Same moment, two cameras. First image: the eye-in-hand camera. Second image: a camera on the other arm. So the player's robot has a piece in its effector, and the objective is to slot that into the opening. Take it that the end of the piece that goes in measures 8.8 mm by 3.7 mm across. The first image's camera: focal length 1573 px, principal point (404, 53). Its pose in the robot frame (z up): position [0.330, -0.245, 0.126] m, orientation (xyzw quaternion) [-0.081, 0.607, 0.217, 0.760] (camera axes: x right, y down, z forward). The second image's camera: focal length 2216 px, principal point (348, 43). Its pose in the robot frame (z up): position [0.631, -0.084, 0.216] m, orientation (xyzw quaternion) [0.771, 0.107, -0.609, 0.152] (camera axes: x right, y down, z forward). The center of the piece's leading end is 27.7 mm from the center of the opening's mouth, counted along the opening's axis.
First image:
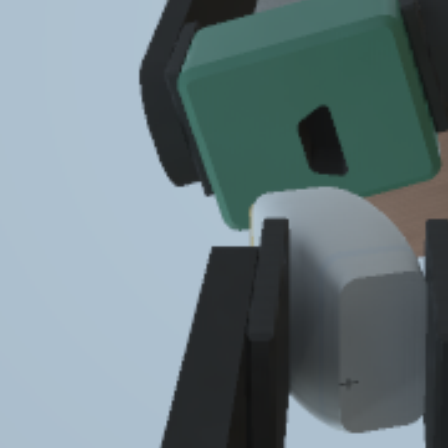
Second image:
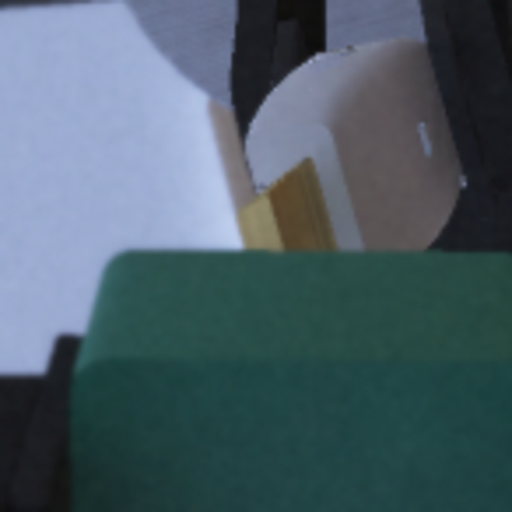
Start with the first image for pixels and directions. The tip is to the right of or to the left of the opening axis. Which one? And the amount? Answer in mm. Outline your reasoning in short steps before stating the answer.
Tip at (265, 230), opening at (321, 143)
Gap along the axis ≈ 27.7 mm
Pushed straight in, it lands at (278, 143)
Its miss has a component of 42.5 px left
Scale that way ≈ 7.89 px/mm
Offset = 42.5 / 7.89 = 5.4 mm
Final answer: Left, 5.4 mm
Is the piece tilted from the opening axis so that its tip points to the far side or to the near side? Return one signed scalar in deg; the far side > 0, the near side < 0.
7
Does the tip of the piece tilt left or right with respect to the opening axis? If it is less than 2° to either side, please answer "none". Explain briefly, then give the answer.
Tip at (265, 230)
30 mm back along its center line: (357, 325)
If it were straight, that would be at (245, 359)
The difference has a component of 107.8 px right
At about 10.85 px/mm, that's 107.8 / 10.85 = 9.9 mm
Its back end leans asin(9.9 / 30) = 19° that way, so its tip points left
Final answer: Left
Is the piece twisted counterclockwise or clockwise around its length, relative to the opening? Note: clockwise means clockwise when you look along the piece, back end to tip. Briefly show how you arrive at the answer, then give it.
Across its tip, its midline runs from (249, 232) to (281, 228)
Matched to the opening, that would run from (249, 236) to (280, 223)
So it's rolled about 17° clockwise
Final answer: Clockwise
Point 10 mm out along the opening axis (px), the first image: (318, 172)
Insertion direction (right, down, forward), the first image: [-0.02, -0.29, 0.96]
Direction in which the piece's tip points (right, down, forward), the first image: [-0.37, -0.19, 0.91]
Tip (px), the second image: (262, 247)
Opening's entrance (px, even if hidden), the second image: (327, 368)
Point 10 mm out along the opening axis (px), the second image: (327, 313)
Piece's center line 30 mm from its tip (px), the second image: (384, 137)
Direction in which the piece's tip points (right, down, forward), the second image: [-0.34, 0.26, -0.90]
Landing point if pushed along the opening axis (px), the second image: (251, 388)
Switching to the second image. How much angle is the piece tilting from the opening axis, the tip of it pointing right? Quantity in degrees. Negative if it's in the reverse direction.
-21
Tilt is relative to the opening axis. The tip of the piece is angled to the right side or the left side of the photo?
It is angled to the left side.
